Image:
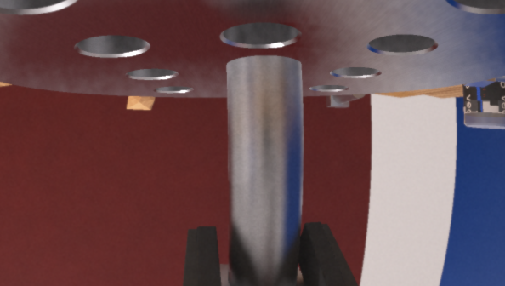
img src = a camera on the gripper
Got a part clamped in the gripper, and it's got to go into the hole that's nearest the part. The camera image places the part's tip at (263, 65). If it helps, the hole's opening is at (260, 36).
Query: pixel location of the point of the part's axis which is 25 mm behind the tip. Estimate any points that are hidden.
(265, 143)
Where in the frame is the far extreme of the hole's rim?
(261, 47)
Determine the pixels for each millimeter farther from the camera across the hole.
0.9
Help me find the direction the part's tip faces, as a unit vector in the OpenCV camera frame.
[-0.02, -0.99, -0.14]
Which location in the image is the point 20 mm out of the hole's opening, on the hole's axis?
(263, 95)
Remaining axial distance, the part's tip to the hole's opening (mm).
10.8 mm
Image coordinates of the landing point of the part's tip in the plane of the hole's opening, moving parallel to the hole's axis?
(262, 33)
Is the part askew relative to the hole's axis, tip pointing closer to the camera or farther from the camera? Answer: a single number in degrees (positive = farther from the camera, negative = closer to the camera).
0
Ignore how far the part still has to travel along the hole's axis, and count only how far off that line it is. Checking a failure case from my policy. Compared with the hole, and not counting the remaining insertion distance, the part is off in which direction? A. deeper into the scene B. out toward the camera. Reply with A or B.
B
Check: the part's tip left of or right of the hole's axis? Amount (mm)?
0.5 mm right
